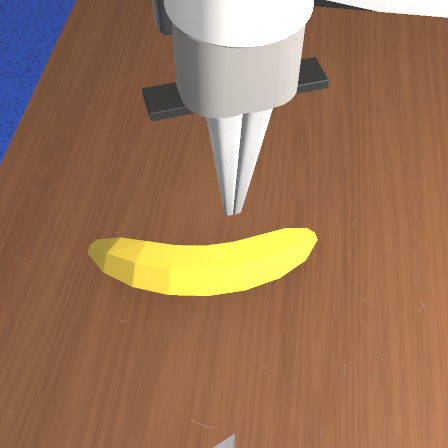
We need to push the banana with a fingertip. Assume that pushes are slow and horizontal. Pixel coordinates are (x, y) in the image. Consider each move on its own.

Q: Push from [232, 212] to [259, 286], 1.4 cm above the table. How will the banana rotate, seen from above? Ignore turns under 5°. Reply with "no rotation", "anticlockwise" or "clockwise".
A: clockwise

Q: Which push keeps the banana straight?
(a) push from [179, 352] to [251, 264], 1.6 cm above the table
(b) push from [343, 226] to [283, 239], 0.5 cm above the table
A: (b)
